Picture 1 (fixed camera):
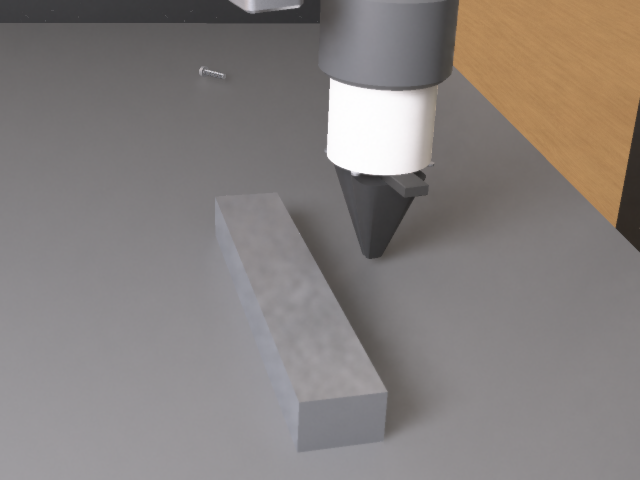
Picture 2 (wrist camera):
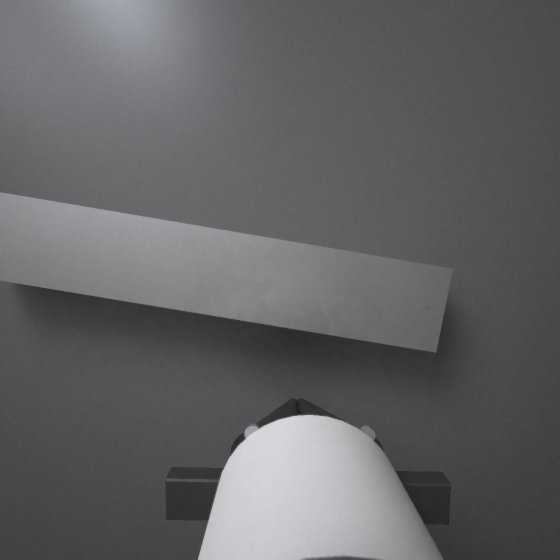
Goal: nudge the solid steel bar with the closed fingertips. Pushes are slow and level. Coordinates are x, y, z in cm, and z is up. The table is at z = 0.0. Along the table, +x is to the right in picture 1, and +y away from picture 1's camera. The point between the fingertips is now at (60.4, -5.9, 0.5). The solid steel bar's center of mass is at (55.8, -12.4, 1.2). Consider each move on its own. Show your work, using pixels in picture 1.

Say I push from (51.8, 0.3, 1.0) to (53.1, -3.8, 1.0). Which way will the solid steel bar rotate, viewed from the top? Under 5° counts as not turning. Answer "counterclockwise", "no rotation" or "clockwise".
Center of mass: (285, 298)
Path: (227, 198) to (243, 227)
The line of the push goes through the center of mass.
That leaves almost no lever to turn it.
Answer: no rotation

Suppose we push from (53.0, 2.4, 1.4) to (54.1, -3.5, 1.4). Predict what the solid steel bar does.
Center of mass: (285, 298)
Path: (247, 179) to (260, 218)
The line of the push goes through the center of mass.
That leaves almost no lever to turn it.
Answer: It slides along with almost no turn.

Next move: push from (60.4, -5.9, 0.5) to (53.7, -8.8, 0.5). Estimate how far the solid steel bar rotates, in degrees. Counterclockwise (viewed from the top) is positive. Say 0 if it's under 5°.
Center of mass: (285, 298)
Path: (371, 256) to (246, 276)
Looking along the push, its line passes 4.2 cm right of the center of mass.
Pushing on the right turns it counterclockwise.
Answer: 19

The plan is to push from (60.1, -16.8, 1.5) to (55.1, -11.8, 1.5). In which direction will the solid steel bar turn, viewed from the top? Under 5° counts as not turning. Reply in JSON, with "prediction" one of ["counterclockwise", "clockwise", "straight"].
Center of mass: (285, 298)
Path: (376, 344) to (271, 288)
Looking along the push, its line passes 0.1 cm left of the center of mass.
The fingertip meets that side 60° from head-on, so it slides along it, and the force ends up left of the center of mass.
That turns it clockwise.
Answer: {"prediction": "clockwise"}

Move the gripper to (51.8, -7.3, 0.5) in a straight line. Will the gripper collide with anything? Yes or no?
Path of the gripper's tip: (371, 256) to (214, 262)
Height above the table: 0.5 cm to 0.5 cm
After 3.3 cm, a finger hits the solid steel bar at (293, 223).
Answer: Yes

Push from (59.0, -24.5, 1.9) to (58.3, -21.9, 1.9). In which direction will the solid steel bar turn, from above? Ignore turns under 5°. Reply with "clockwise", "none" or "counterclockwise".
Center of mass: (285, 298)
Path: (358, 440) to (340, 400)
The line of the push goes through the center of mass.
That leaves almost no lever to turn it.
Answer: none

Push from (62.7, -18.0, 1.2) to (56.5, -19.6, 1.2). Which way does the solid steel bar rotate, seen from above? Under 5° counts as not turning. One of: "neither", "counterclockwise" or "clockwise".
Center of mass: (285, 298)
Path: (437, 366) to (296, 382)
Looking along the push, its line passes 7.1 cm left of the center of mass.
Pushing on the left turns it clockwise.
Answer: clockwise

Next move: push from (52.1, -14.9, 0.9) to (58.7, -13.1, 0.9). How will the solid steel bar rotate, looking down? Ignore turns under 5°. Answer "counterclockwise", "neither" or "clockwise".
Center of mass: (285, 298)
Path: (204, 327) to (343, 314)
Looking along the push, its line passes 1.4 cm right of the center of mass.
Pushing on the right turns it counterclockwise.
Answer: counterclockwise
